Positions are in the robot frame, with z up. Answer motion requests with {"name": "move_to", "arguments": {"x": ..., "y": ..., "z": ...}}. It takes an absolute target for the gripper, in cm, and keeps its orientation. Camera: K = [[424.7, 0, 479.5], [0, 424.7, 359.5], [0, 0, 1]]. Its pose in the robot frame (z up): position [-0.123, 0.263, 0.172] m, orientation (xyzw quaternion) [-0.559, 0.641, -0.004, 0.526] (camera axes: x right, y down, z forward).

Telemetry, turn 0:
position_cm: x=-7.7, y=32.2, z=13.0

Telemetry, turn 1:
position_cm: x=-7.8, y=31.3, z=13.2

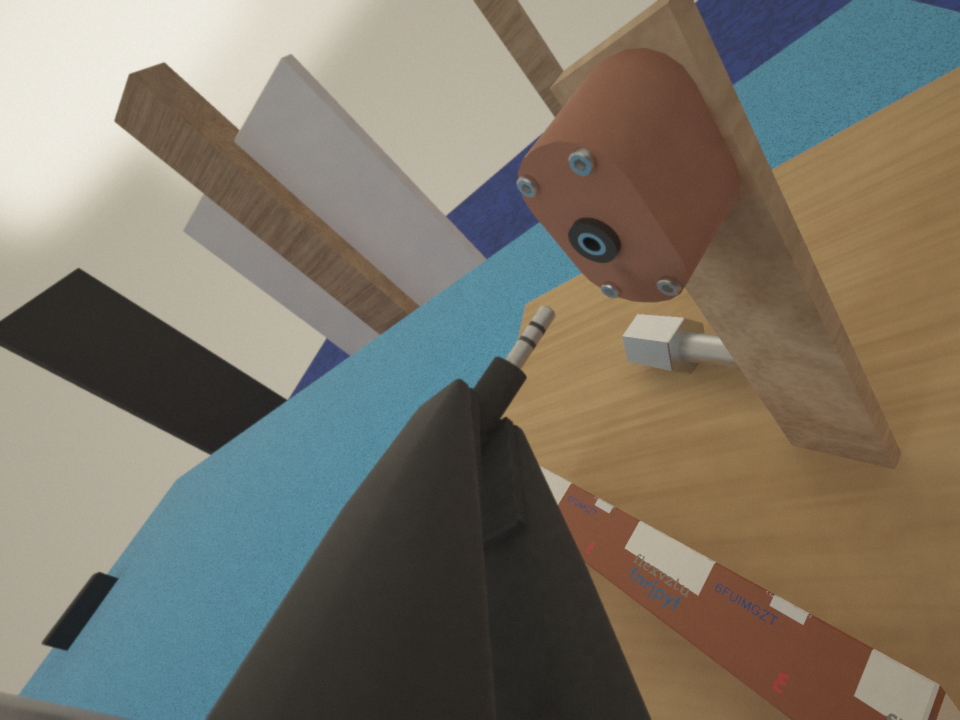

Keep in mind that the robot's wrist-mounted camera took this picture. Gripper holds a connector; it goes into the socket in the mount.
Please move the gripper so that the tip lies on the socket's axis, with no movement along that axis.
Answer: {"name": "move_to", "arguments": {"x": -7.8, "y": 31.3, "z": 13.2}}

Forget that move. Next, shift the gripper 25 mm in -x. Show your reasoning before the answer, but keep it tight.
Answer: Now at x=-7.8, y=31.3, z=13.2
Move by x=-2.5, y=0.0, z=0.0
x: -7.8 - 2.5 = -10.3
y: 31.3 + 0.0 = 31.3
z: 13.2 + 0.0 = 13.2
So: {"name": "move_to", "arguments": {"x": -10.3, "y": 31.3, "z": 13.2}}
